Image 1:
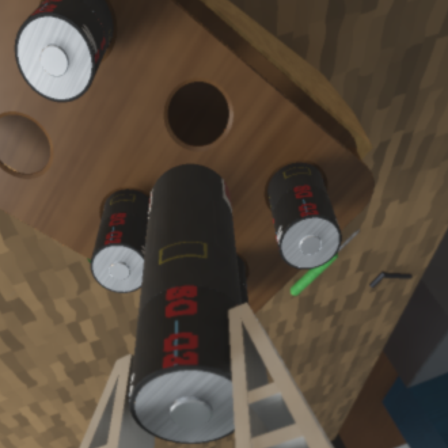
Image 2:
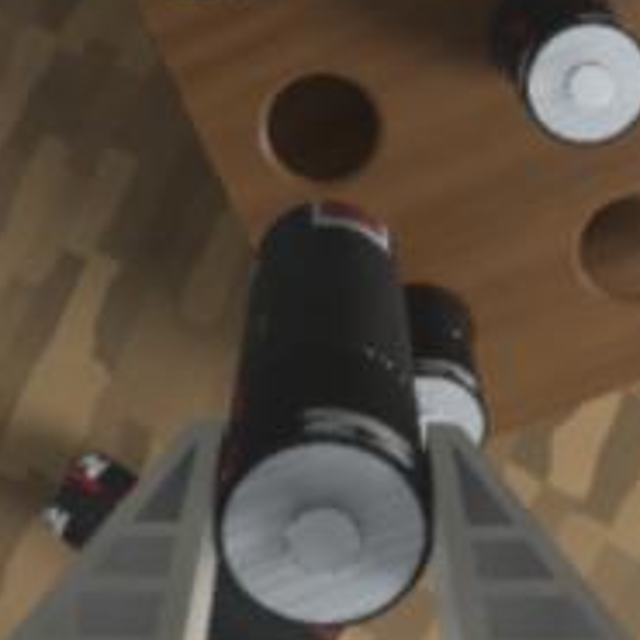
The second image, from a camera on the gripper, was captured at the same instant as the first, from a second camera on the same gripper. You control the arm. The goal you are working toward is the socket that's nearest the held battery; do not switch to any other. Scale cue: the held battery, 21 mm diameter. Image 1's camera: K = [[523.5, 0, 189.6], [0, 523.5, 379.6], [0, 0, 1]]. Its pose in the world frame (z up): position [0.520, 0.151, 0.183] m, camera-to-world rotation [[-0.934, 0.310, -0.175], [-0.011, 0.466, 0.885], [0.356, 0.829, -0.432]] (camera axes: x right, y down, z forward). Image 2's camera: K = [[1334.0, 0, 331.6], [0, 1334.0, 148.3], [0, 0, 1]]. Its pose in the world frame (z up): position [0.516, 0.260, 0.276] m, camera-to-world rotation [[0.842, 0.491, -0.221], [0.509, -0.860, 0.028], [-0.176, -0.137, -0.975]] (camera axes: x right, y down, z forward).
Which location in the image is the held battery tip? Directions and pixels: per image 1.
(190, 202)

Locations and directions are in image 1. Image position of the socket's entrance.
(198, 116)

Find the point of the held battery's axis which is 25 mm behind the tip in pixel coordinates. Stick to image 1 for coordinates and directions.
(190, 257)

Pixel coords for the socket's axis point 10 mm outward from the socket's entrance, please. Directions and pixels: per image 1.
(198, 127)

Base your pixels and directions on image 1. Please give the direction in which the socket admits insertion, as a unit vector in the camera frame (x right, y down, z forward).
[0.01, -0.72, 0.69]

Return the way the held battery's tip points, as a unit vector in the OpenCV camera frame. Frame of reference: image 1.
[0.00, -0.73, 0.68]

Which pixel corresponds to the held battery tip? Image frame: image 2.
(326, 268)

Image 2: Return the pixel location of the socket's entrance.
(322, 129)

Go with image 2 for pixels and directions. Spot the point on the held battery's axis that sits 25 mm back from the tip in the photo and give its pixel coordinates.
(325, 339)

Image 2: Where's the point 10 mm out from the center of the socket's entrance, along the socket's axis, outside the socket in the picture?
(321, 144)

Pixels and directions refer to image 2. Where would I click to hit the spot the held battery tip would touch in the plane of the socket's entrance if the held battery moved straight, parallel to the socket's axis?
(327, 140)

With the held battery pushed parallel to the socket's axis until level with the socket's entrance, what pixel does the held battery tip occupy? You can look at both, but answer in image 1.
(192, 112)

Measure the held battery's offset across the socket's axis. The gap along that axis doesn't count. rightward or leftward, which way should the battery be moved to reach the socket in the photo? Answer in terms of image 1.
rightward

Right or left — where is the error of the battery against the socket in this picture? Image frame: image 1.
Left

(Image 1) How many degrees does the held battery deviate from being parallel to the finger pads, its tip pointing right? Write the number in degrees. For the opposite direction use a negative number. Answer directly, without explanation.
0

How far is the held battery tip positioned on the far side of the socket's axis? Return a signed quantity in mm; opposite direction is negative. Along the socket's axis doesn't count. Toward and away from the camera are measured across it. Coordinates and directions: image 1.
-1

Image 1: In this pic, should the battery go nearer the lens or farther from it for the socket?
Farther

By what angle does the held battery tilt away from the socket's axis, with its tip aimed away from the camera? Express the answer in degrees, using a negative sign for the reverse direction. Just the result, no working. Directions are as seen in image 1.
-1
